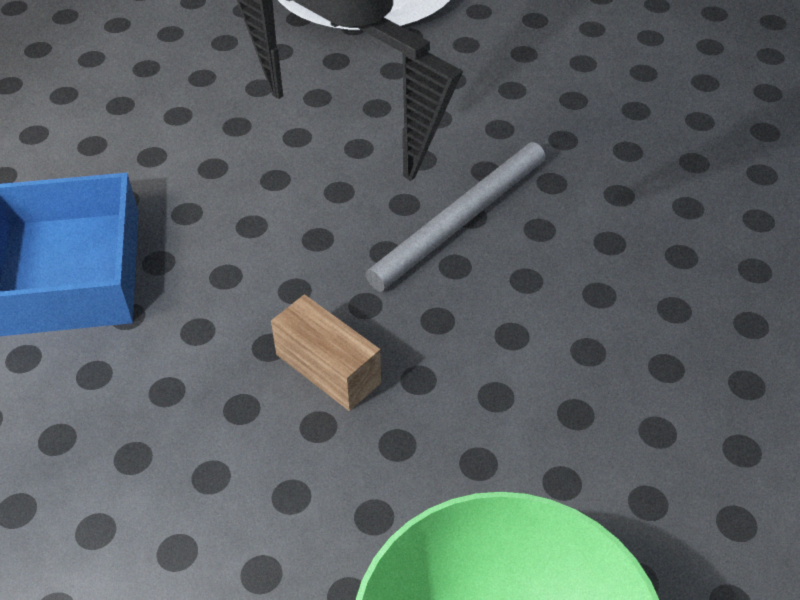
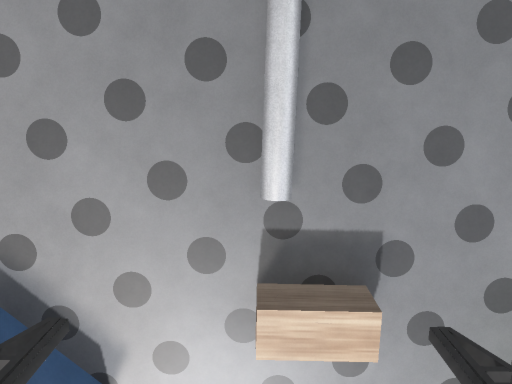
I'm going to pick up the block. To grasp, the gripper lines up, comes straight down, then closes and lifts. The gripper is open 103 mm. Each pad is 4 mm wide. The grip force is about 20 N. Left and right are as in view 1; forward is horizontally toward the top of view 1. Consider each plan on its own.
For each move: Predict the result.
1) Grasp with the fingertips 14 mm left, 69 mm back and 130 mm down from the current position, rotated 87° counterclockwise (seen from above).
It's held firmly, and lifts cleanly.
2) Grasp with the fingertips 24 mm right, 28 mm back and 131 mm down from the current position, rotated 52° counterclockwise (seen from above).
A finger hits the block on the way in.
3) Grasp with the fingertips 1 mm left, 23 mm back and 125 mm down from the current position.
The fingers miss it, and close on air.
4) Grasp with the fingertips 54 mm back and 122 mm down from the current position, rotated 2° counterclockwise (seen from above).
The fingers miss it, and close on air.
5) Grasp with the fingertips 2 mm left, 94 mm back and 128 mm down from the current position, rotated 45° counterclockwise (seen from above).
It slips out as the fingers close.
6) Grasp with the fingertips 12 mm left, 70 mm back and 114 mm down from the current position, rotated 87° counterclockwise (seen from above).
It's held firmly, and lifts cleanly.
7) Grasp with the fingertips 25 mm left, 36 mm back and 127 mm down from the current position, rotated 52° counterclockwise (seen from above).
It slips out as the fingers close.
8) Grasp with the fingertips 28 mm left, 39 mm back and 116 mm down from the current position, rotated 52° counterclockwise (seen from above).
A finger catches its edge, and pushes it aside.
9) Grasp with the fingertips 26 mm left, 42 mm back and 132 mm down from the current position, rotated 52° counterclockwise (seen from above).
It slips out as the fingers close.
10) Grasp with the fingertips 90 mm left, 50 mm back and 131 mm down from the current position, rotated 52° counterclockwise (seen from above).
A finger hits the block on the way in.
